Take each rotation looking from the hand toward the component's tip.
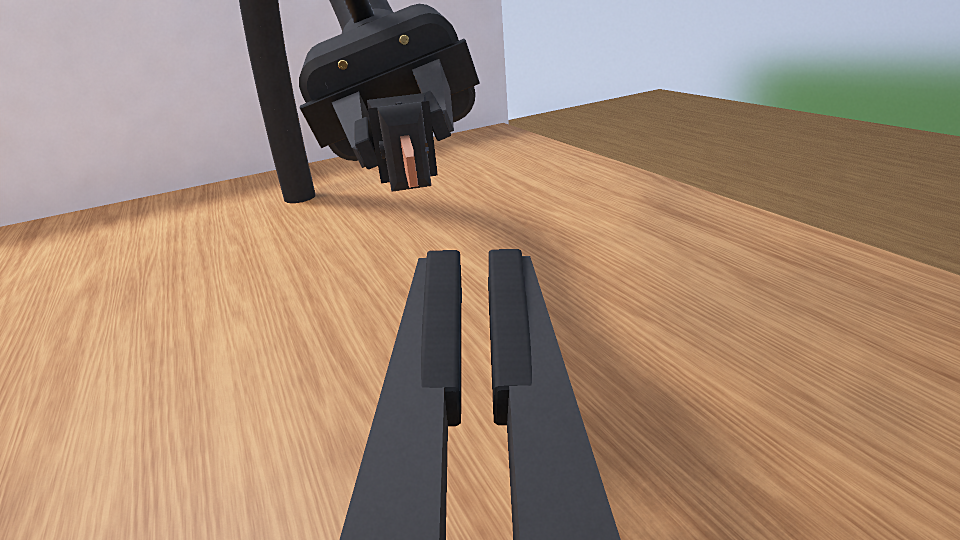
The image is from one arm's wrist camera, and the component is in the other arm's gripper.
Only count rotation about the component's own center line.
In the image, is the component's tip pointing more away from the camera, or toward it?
toward
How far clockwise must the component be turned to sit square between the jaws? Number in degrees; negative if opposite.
15
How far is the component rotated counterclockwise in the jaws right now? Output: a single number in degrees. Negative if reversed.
15
